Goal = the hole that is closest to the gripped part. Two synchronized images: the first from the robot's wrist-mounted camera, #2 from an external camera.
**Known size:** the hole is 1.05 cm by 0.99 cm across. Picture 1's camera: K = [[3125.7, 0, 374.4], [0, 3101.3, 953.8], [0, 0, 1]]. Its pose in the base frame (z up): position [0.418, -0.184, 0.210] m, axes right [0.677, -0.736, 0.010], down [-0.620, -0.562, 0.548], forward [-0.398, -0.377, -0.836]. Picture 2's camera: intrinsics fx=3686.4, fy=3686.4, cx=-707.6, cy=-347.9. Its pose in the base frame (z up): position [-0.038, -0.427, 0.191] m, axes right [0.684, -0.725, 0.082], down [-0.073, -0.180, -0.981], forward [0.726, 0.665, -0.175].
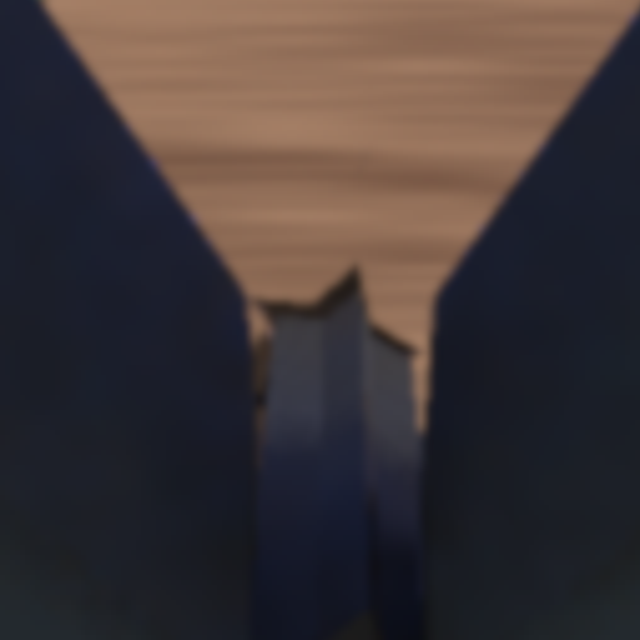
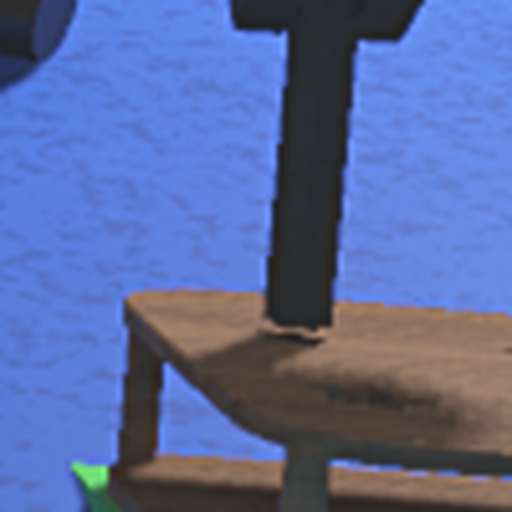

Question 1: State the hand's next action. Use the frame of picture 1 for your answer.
It's lined up and straight, so guide it straight in.
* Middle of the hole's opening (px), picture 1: [329, 352]
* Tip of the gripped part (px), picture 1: [337, 360]
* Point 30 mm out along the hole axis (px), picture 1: [326, 498]
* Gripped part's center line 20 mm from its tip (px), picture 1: [336, 454]
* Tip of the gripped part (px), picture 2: [296, 324]
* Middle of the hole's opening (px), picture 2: [291, 337]
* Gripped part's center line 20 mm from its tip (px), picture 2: [311, 162]
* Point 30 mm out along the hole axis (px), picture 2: [313, 93]
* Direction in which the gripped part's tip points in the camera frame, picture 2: [-0.08, 1.00, 0.02]
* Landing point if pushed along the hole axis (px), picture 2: [295, 337]
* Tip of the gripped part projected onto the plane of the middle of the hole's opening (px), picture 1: [337, 354]
